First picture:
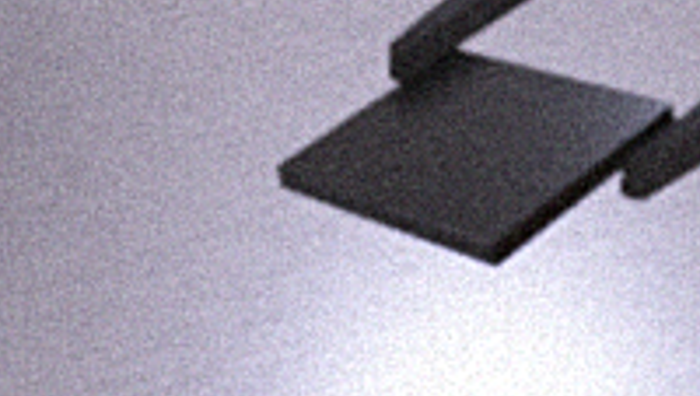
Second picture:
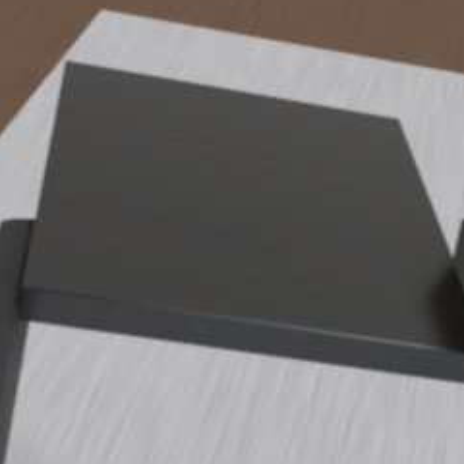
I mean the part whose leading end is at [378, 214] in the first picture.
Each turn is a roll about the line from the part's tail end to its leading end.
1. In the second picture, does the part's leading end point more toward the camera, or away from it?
Away

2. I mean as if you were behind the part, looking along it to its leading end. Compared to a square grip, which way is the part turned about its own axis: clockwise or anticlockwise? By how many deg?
Clockwise, 11 degrees

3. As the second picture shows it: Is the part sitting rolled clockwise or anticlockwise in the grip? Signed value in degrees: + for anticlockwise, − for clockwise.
-11
